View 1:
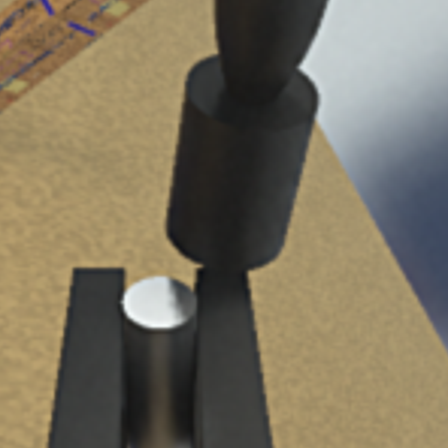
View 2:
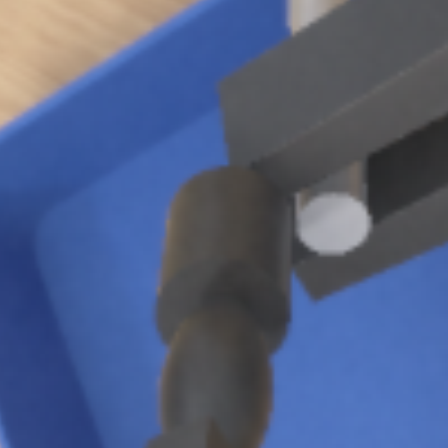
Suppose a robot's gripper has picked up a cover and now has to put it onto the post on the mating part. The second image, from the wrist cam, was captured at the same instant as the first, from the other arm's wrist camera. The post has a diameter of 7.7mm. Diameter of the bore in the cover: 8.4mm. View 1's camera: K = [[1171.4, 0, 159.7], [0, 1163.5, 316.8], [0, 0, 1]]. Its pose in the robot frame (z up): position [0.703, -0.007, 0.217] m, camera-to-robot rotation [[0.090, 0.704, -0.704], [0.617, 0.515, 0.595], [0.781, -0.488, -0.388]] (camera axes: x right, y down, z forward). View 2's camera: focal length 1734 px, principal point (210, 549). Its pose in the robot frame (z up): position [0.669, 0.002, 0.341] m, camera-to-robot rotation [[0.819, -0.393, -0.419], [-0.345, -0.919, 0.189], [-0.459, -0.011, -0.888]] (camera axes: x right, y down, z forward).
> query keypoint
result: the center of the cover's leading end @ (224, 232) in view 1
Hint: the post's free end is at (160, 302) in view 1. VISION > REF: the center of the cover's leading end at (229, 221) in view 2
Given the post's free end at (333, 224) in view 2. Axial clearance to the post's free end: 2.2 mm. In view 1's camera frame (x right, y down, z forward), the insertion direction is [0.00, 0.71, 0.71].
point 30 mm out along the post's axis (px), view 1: (160, 55)
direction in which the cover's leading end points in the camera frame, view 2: [0.05, -0.64, 0.77]
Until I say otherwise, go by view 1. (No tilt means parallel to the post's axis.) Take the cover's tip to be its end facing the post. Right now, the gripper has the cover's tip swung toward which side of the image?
Left
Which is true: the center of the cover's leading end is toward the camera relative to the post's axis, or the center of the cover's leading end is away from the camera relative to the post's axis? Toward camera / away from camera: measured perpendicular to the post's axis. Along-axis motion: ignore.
away
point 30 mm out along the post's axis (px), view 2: (344, 409)
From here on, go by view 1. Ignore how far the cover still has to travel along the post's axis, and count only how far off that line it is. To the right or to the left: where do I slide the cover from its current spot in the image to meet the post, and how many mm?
To the left, 6.7 mm
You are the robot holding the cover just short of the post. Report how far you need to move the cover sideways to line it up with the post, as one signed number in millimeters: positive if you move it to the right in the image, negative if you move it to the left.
-6.7 mm
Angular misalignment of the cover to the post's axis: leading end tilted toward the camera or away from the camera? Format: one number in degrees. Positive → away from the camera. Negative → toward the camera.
1
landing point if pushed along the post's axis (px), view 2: (230, 209)
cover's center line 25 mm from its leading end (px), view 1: (263, 35)
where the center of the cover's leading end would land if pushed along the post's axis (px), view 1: (224, 247)
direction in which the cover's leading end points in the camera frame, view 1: [-0.10, 0.69, 0.72]
